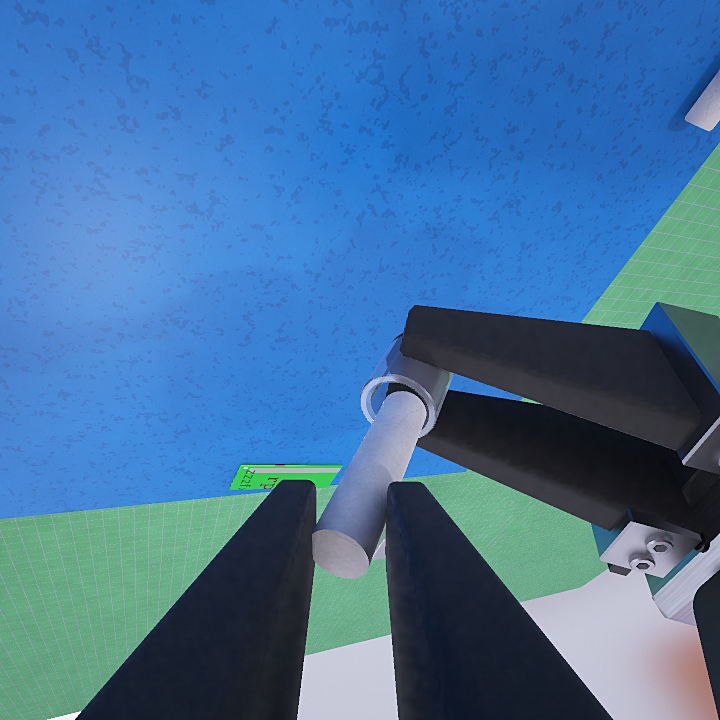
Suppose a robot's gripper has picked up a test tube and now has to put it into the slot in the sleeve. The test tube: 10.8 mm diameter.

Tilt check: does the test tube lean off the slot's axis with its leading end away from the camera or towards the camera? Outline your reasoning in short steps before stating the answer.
Leading end at (405, 408)
30 mm back along its center line: (366, 492)
If it were straight, that would be at (361, 499)
The difference has a component of 8.1 px towards the camera
At about 3.35 px/mm, that's 8.1 / 3.35 = 2.4 mm
Its back end leans asin(2.4 / 30) = 5° that way, so its leading end points away from the camera
Answer: away
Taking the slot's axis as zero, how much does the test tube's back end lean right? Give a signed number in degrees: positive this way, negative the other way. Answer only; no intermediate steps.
1
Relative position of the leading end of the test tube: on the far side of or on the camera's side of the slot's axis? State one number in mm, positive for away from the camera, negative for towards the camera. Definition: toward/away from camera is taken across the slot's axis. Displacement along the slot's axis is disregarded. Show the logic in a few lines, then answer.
Leading end at (405, 408), slot at (396, 408)
Gap along the axis ≈ 0.5 mm
Pushed straight in, it lands at (405, 407)
Its miss has a component of 5.6 px towards the camera
Scale that way ≈ 3.11 px/mm
Offset = 5.6 / 3.11 = 1.8 mm
Answer: -1.8
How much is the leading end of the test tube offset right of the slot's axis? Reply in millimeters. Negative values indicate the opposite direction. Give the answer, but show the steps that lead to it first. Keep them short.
Leading end at (405, 408), slot at (396, 408)
Gap along the axis ≈ 0.5 mm
Pushed straight in, it lands at (405, 407)
Its miss has a component of 7.5 px right
Scale that way ≈ 4.12 px/mm
Offset = 7.5 / 4.12 = 1.8 mm
Answer: 1.8
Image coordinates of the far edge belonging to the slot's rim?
(387, 428)
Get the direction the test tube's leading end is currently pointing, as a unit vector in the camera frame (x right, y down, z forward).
[0.34, -0.44, 0.83]
